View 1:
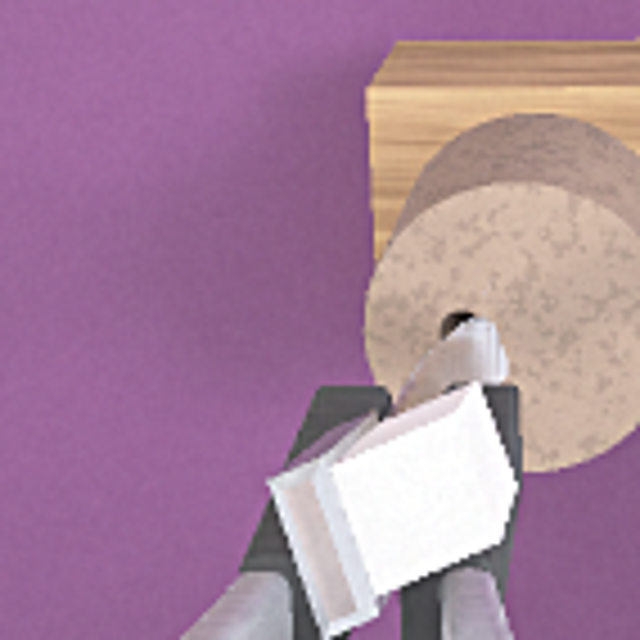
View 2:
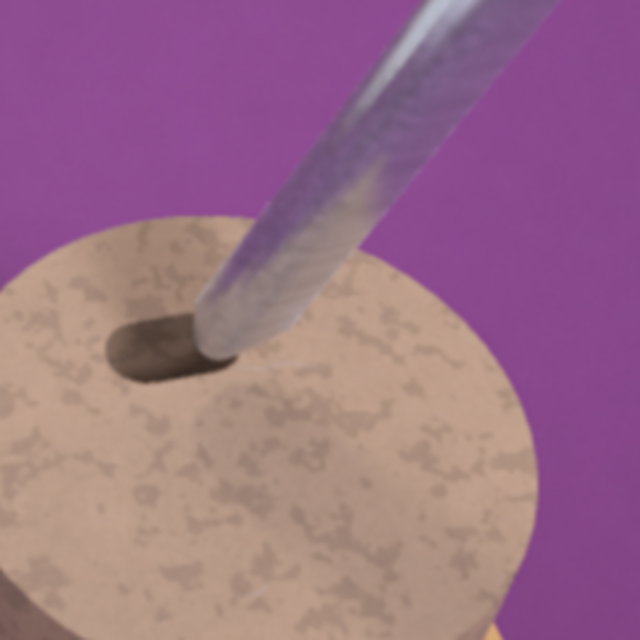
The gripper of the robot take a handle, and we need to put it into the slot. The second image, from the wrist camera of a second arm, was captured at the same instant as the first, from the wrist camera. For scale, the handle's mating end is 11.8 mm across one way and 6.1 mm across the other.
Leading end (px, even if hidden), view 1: (485, 349)
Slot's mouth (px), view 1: (462, 346)
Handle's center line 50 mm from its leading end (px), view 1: (458, 382)
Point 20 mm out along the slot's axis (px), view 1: (446, 407)
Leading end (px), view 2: (222, 340)
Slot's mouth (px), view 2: (173, 347)
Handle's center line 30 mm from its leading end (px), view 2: (407, 106)
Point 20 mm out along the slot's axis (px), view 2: (196, 200)
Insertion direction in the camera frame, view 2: [-0.01, 0.71, 0.70]
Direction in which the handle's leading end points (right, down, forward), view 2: [-0.39, 0.69, 0.61]
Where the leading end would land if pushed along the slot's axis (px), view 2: (215, 380)
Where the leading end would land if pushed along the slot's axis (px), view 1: (489, 332)
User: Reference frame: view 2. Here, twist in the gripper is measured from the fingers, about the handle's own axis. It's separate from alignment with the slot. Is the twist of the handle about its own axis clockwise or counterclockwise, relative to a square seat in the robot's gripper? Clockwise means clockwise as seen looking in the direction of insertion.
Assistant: Counterclockwise
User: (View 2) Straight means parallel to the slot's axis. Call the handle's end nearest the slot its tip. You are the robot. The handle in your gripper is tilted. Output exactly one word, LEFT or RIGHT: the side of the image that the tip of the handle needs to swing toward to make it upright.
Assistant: RIGHT
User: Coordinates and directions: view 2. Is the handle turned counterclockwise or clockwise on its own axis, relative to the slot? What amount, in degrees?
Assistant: Counterclockwise, 22 degrees
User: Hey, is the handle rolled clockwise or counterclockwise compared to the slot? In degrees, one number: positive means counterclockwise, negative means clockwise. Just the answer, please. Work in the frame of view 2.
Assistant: 22
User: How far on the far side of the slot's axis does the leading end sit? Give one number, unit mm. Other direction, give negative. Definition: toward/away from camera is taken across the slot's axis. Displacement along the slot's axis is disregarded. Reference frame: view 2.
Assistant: -3.1
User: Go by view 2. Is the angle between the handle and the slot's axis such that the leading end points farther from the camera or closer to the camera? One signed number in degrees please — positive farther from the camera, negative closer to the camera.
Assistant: -8
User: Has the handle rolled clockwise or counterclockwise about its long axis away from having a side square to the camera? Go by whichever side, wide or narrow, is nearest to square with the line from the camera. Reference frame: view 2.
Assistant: Clockwise
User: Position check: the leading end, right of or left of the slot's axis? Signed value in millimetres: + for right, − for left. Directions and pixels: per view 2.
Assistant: 4.4
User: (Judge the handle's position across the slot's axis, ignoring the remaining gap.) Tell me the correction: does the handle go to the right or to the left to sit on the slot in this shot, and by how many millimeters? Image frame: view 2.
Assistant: To the left, 4.4 millimeters
